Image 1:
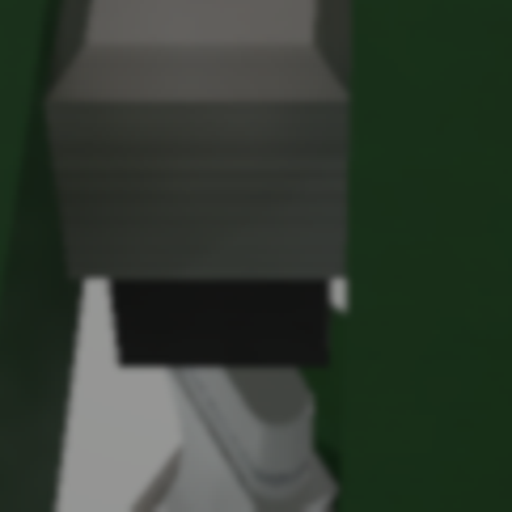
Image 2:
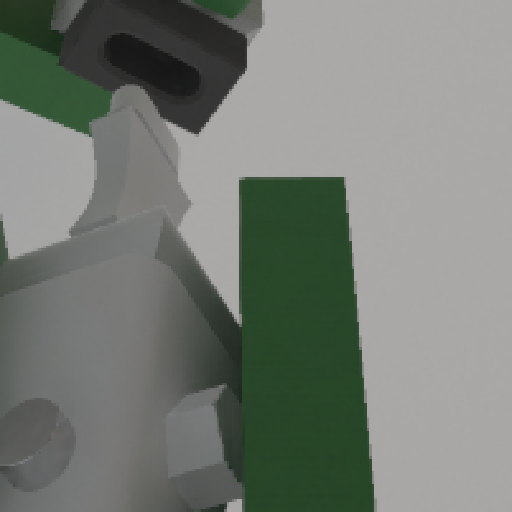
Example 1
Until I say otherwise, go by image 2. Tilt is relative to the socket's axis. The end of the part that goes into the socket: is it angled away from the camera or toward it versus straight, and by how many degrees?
Toward the camera, 3°
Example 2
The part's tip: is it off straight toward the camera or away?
Toward, by 3°.
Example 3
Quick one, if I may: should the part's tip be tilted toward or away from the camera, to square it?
Away
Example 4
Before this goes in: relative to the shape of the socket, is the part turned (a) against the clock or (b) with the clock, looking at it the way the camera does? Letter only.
b
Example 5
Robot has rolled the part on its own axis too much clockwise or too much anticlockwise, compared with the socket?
clockwise
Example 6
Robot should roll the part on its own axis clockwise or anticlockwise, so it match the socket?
anticlockwise
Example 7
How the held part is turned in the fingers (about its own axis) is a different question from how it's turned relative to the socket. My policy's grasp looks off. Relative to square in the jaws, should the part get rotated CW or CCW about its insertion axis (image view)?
CW
